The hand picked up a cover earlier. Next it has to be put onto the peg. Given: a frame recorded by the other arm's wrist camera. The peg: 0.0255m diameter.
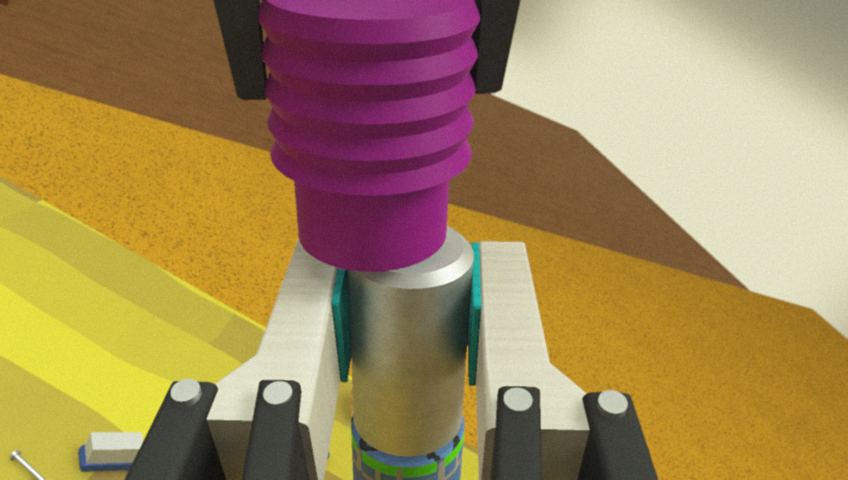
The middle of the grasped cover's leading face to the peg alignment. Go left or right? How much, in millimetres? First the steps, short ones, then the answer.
Leading end at x=373, y=231, peg at x=410, y=243
Gap along the axis ≈ 1.2 mm
Pushed straight on, it lands at x=373, y=236
Its miss has a component of 37.7 px left
Scale that way ≈ 4.97 px/mm
Offset = 37.7 / 4.97 = 7.6 mm
Answer: 7.6 mm right
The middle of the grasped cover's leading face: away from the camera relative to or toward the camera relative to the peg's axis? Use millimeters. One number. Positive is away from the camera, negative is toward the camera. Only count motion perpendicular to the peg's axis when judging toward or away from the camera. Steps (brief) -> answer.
Leading end at x=373, y=231, peg at x=410, y=243
Gap along the axis ≈ 1.2 mm
Pushed straight on, it lands at x=373, y=236
Its miss has a component of 7.0 px away from the camera
Scale that way ≈ 2.57 px/mm
Offset = 7.0 / 2.57 = 2.7 mm
Answer: 2.7
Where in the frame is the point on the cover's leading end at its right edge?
x=446, y=231
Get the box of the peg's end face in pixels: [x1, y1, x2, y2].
[357, 217, 464, 273]
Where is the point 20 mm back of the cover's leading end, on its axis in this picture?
x=371, y=139
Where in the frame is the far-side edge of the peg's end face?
x=409, y=217
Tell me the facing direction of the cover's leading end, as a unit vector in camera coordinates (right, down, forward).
[-0.02, 0.86, 0.52]
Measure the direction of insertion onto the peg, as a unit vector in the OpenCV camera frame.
[-0.02, 0.86, 0.52]
